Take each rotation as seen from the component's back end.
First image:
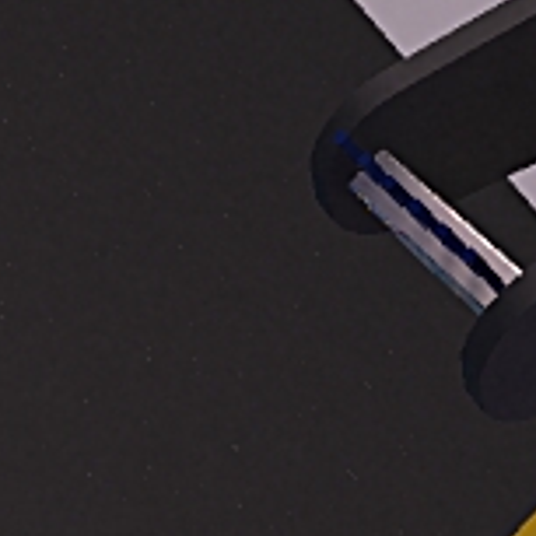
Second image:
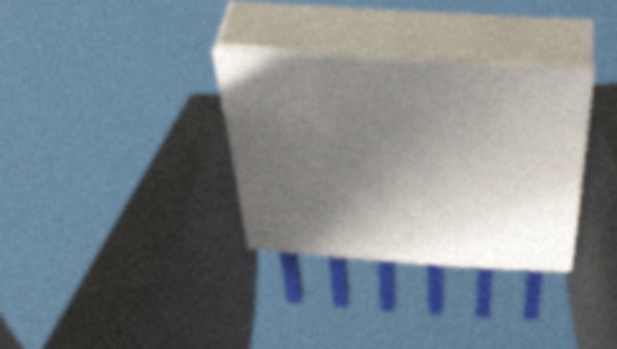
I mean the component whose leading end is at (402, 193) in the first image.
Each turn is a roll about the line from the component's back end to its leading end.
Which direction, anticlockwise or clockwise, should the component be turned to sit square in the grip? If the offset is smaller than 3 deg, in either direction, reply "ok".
Anticlockwise
